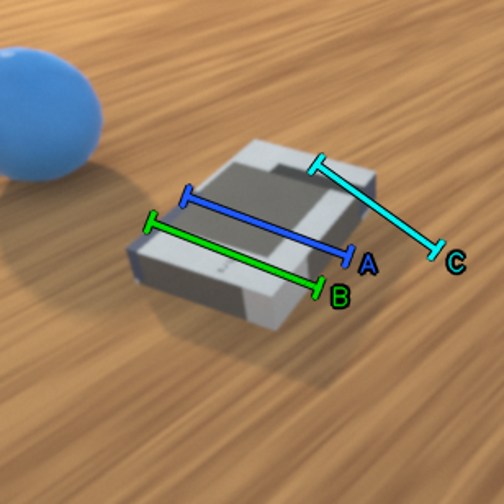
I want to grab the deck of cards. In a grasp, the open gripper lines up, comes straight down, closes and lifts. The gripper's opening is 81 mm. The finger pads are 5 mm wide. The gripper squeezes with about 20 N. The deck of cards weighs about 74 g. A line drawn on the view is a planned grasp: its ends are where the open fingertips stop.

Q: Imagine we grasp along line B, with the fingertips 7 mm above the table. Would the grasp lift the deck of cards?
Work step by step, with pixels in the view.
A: Open fingertips: (150, 222) and (318, 288)
Way in: clear.
The fingers overlap it by 10 mm from their tips.
Width at the pads: 61 mm
Once gripped, the pads press on it head-on.
Weight: about 74 g
Center of mass: (264, 223), 21 mm horizontally from the middle of where it's gripped
The pads can hold that.
Answer: Yes
